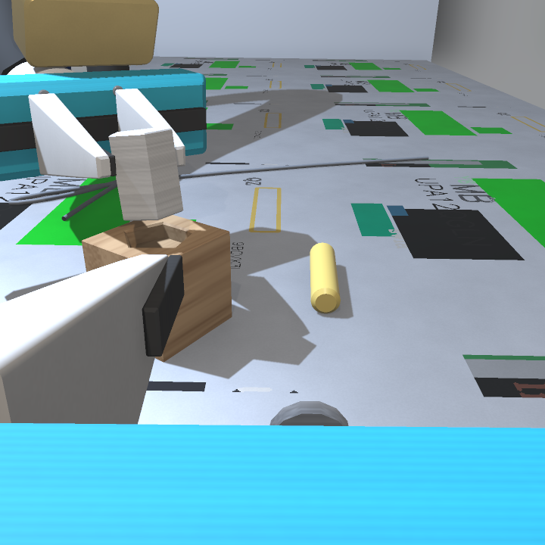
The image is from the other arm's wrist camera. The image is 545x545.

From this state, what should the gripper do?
Swing the held piece's tail end 4° to the right and 8° toward the viewer, pivoting on its bottom. Turn it 15° anticlockwise, as seen from its tail end. Move the held piece 3 mm away from the viewer. Then slide it straight in.
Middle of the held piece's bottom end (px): [152, 214]
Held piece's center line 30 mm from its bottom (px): [140, 138]
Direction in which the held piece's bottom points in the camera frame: [0.08, 0.94, 0.34]
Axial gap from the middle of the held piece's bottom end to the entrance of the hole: 10 mm
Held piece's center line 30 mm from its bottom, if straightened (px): [145, 139]
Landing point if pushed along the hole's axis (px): [154, 238]
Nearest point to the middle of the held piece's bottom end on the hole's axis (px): [155, 211]
